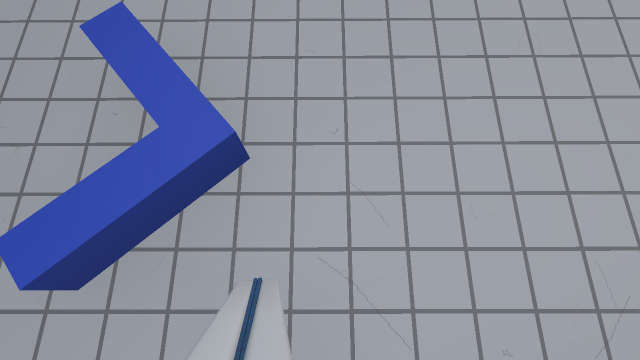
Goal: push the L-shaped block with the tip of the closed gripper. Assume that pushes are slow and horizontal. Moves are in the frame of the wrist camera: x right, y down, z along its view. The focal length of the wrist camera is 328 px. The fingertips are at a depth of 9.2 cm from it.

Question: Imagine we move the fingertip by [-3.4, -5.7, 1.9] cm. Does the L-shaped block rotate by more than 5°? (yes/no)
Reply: yes

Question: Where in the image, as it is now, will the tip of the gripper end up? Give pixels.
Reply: [168, 103]

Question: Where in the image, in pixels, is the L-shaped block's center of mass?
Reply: [146, 141]

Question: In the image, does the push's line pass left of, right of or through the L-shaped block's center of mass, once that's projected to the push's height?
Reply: Right of it
